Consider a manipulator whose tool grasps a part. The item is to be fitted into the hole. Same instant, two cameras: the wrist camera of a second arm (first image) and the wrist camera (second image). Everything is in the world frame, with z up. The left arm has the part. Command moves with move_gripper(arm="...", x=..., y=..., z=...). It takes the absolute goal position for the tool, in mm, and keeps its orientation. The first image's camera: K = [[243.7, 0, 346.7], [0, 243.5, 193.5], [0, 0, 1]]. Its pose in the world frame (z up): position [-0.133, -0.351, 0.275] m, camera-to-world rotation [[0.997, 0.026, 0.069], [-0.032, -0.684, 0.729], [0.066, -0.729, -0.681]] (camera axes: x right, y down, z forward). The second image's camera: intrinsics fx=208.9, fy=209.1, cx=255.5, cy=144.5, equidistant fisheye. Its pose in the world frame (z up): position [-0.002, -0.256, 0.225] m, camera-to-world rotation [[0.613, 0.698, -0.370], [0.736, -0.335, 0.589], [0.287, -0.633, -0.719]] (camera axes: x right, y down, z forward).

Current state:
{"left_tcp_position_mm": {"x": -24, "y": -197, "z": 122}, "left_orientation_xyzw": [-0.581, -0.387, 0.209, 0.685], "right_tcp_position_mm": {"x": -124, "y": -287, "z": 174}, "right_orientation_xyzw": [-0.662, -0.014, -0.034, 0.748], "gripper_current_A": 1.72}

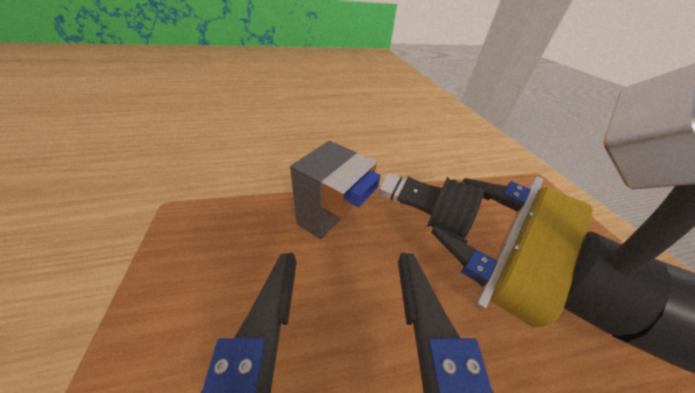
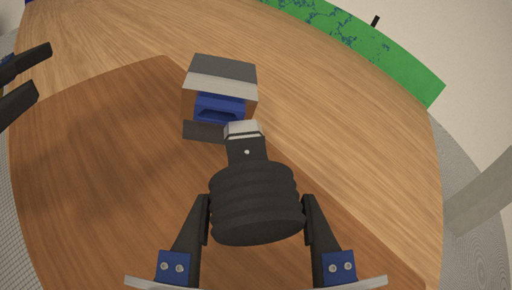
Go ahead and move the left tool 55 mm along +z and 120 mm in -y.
move_gripper(arm="left", x=-24, y=-317, z=177)
